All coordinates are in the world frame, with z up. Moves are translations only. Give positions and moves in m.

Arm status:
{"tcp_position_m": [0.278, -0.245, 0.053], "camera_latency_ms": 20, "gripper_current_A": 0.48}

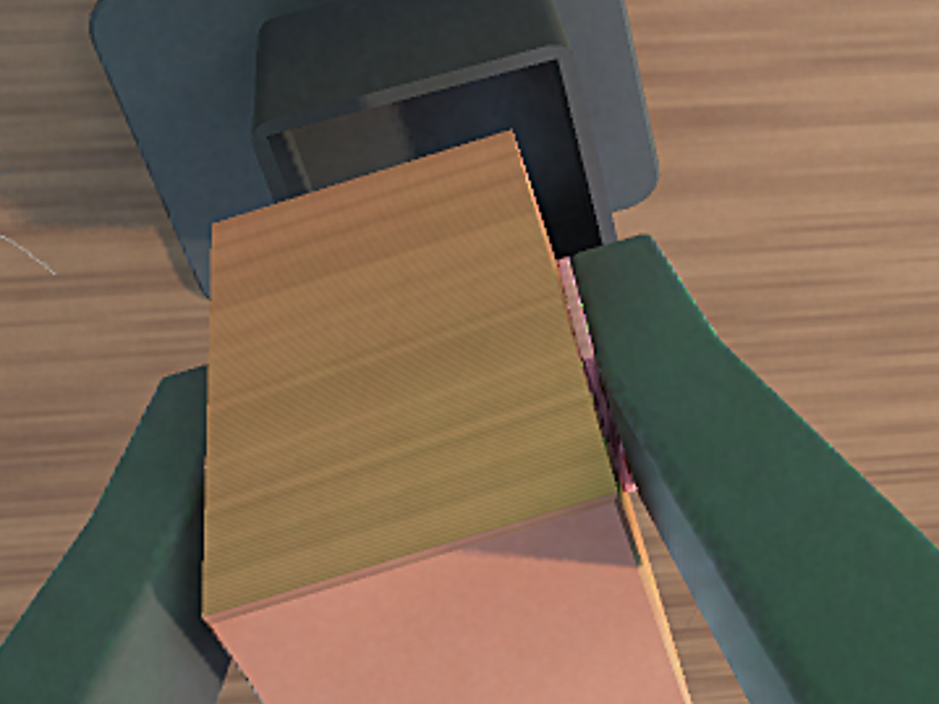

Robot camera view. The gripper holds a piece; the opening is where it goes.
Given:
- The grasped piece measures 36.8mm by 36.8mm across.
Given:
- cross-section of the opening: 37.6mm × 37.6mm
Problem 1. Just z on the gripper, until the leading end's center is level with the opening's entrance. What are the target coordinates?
[0.278, -0.245, 0.043]
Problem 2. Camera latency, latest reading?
20 ms
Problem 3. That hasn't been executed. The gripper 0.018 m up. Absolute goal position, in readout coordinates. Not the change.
[0.278, -0.245, 0.071]
